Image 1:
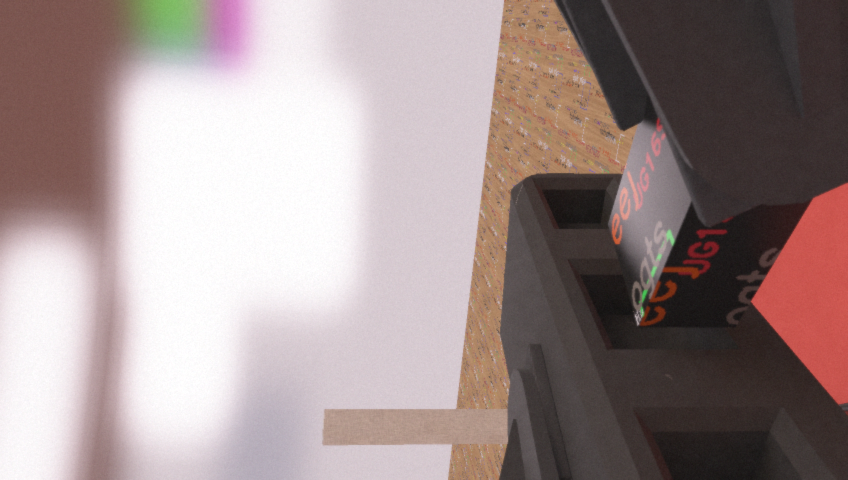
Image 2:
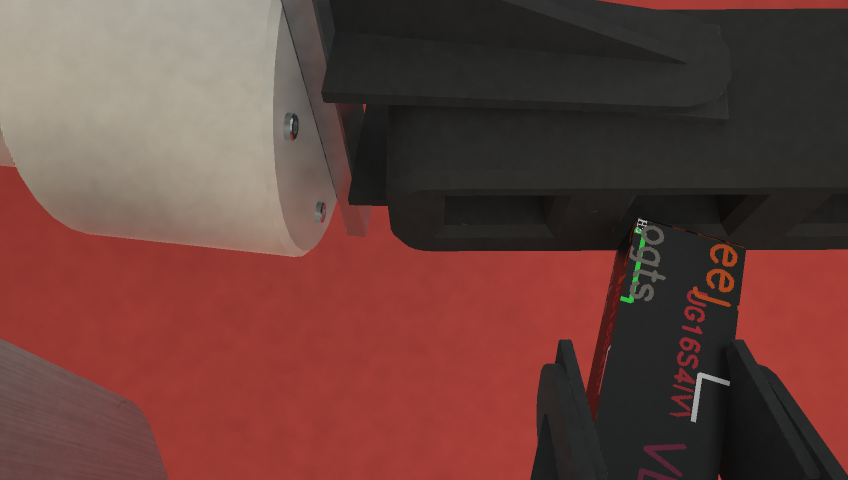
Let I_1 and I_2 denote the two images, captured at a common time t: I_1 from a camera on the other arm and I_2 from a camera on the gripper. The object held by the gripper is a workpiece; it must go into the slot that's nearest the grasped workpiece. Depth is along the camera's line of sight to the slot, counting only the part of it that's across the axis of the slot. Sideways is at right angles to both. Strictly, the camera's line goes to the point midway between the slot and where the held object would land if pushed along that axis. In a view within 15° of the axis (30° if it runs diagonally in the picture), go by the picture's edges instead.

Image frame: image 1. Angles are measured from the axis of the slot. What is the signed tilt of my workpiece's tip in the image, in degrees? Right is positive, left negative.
-7°

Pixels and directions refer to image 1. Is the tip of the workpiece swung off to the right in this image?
No.

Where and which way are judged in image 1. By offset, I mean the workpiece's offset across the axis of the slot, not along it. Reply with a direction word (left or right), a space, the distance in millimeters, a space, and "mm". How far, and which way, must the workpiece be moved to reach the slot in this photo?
left 2.3 mm

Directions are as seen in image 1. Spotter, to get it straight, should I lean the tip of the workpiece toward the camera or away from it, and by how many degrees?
Toward the camera, 17°

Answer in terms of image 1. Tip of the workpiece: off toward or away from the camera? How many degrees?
Away, 17°
